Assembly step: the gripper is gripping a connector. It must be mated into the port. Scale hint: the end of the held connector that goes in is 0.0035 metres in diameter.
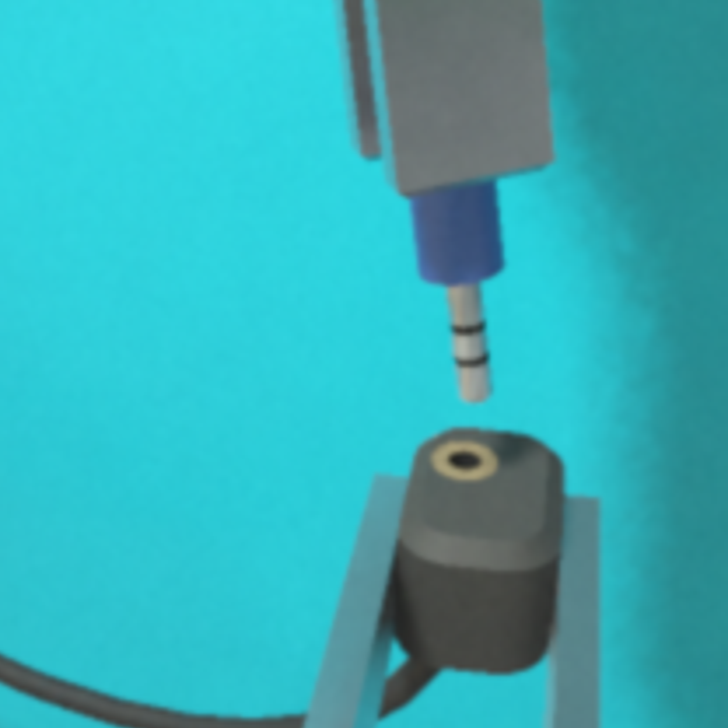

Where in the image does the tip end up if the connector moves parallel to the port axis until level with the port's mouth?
(470, 474)
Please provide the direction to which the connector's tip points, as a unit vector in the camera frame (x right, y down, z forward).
[0.07, 0.95, 0.32]
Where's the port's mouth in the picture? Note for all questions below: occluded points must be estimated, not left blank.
(464, 460)
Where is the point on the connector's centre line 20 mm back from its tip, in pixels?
(454, 209)
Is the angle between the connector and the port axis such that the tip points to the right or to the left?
Right
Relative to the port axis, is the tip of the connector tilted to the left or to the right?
Right
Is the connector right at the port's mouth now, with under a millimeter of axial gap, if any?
No
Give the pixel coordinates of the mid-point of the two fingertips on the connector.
(449, 163)
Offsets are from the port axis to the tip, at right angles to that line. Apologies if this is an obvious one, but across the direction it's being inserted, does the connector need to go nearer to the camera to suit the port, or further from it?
further
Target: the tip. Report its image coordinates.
(476, 397)
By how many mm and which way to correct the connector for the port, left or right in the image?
0.7 mm left
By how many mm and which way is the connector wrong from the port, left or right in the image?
0.7 mm right
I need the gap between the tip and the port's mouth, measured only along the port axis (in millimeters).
9.4 mm
